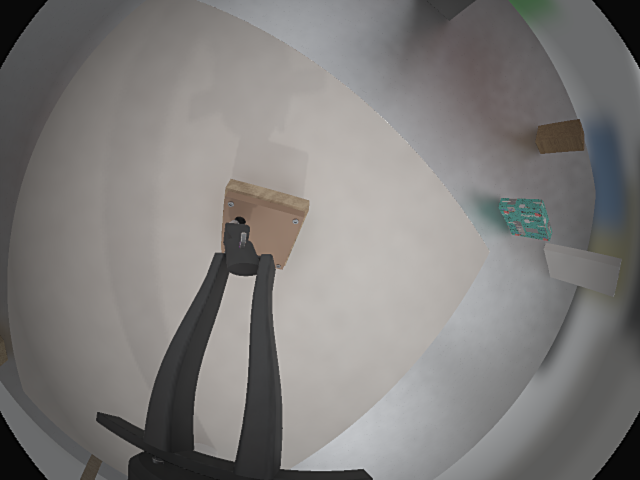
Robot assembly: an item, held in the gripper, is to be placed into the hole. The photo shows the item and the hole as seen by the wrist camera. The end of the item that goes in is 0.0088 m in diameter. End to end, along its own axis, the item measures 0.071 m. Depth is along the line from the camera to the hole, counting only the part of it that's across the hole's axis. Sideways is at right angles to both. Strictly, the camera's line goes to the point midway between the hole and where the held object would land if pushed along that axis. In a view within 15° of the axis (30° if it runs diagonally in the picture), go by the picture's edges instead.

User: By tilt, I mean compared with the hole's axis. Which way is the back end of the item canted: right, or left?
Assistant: It's canted right.
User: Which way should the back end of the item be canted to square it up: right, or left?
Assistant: It should be canted left.
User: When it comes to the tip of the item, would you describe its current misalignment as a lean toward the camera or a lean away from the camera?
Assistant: Away
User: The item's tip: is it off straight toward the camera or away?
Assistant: Away, by 29°.
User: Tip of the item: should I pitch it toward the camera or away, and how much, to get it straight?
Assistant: Toward, 29°
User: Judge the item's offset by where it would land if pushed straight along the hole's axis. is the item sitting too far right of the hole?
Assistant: no
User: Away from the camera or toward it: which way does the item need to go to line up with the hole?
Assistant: toward
